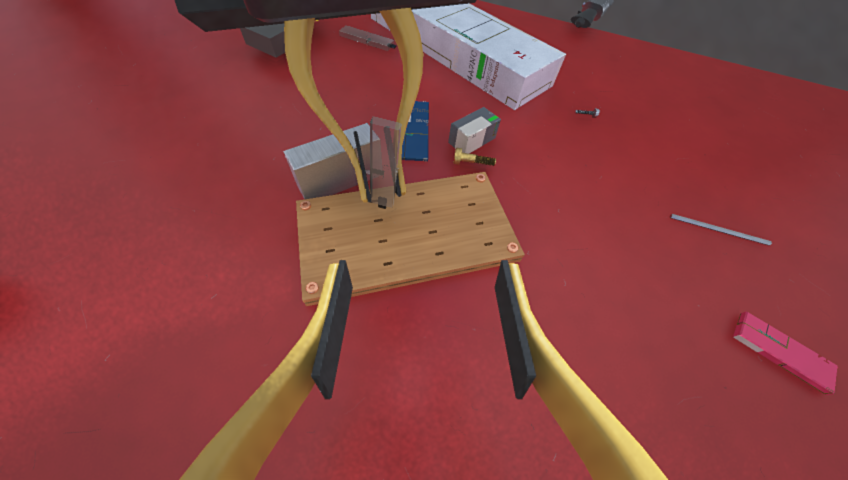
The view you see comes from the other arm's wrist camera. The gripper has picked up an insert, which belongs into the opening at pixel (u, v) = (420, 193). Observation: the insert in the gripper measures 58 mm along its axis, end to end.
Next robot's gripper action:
Swing the insert's top 4.6° left, pivoting on its tip. Turn it 26.4° counterclockwise, as seen from its top. Shift the insert 23 mm right and 16 mm to the far side. Then slide it straight in.
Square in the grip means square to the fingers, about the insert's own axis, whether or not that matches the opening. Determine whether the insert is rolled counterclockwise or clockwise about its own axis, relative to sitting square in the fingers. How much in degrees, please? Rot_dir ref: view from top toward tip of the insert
Hard to tell from this view: somewhere between 43.0° clockwise and 4.0° clockwise. I'd look again from closer, or from another side.
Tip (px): [382, 207]
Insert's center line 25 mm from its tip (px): [383, 177]
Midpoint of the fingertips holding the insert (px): [384, 197]
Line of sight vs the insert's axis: 39.1°
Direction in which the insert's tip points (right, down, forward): [-0.13, 0.54, 0.83]
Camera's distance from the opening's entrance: 20.7 cm
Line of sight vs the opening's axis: 40.6°
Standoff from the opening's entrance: 6 mm
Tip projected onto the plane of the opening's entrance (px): [382, 213]
